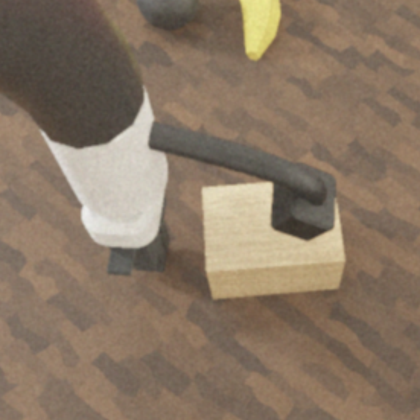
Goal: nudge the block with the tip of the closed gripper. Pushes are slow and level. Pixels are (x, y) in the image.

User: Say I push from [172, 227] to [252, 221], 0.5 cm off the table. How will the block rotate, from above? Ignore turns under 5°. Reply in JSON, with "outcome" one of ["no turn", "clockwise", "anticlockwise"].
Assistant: {"outcome": "clockwise"}
